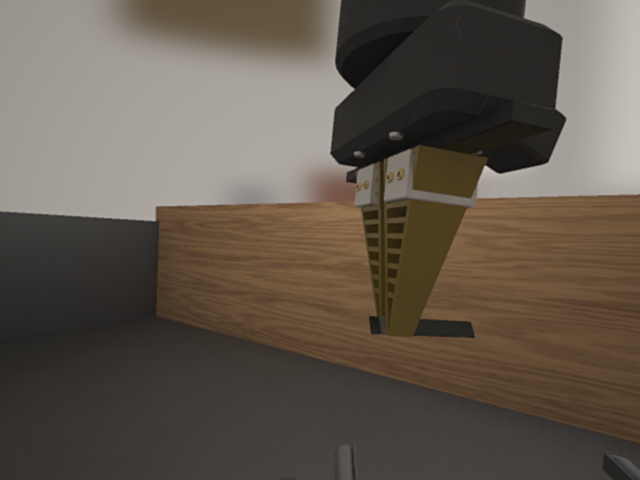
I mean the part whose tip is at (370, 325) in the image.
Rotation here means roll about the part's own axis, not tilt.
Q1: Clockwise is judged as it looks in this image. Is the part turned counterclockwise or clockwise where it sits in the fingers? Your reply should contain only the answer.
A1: counterclockwise
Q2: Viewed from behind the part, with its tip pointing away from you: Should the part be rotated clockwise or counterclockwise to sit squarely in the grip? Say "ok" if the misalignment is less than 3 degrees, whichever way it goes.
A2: counterclockwise
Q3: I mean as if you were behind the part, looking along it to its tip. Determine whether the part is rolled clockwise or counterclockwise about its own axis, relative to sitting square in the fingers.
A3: clockwise
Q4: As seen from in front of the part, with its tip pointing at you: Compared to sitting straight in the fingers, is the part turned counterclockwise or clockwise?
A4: counterclockwise
